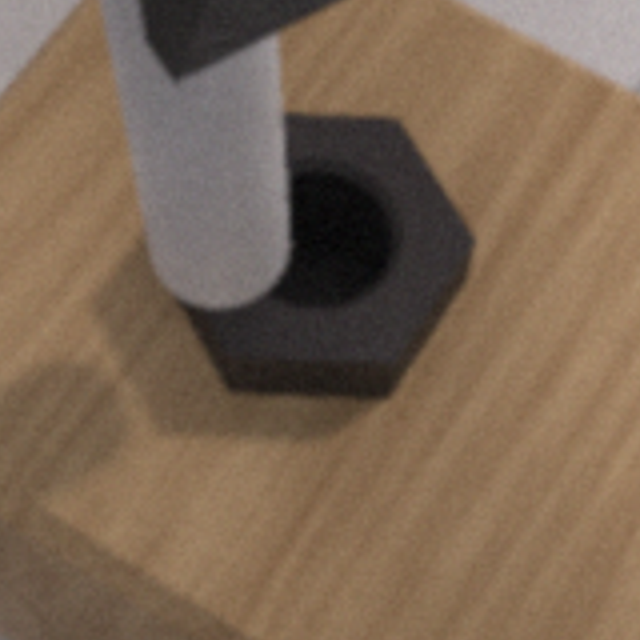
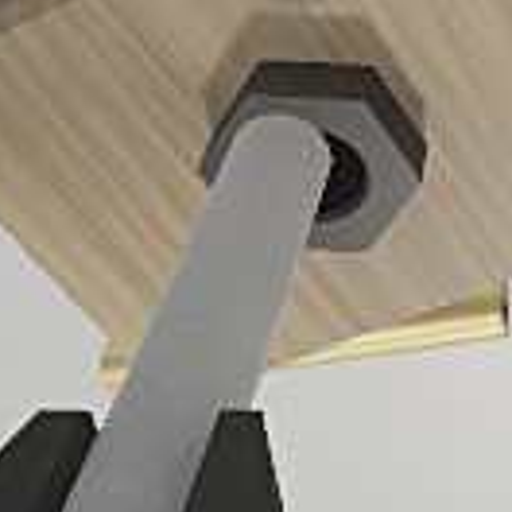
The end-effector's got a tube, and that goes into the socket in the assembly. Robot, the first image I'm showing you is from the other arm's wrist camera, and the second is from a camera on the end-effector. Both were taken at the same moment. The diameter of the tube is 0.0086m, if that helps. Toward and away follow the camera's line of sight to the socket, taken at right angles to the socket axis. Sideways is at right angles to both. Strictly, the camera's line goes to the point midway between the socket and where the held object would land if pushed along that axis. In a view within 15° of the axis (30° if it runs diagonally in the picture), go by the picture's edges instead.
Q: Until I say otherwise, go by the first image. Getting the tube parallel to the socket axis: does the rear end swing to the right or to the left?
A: Right

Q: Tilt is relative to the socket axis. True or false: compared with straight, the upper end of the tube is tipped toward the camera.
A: True

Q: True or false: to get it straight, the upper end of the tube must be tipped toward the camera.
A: False

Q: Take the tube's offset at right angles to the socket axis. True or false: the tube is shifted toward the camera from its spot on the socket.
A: True

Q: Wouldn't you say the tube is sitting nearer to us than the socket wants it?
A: Yes

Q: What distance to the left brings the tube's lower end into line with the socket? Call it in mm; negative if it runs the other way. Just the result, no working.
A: -6

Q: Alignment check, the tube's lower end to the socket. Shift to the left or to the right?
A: Right
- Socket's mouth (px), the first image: [316, 232]
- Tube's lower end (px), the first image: [219, 243]
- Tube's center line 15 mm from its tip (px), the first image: [205, 129]
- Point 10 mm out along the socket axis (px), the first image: [321, 156]
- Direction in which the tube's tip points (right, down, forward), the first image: [-0.01, 0.45, 0.89]
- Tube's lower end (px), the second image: [281, 156]
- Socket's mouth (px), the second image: [309, 177]
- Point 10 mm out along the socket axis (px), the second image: [289, 247]
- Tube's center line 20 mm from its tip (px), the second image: [221, 308]
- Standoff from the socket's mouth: 7 mm
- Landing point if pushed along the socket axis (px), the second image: [295, 111]
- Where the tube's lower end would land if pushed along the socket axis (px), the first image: [220, 291]

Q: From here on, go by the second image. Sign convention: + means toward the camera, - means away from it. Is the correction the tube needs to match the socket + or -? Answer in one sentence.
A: The correction is -.

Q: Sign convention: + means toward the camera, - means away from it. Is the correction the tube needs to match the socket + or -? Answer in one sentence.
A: The correction is -.
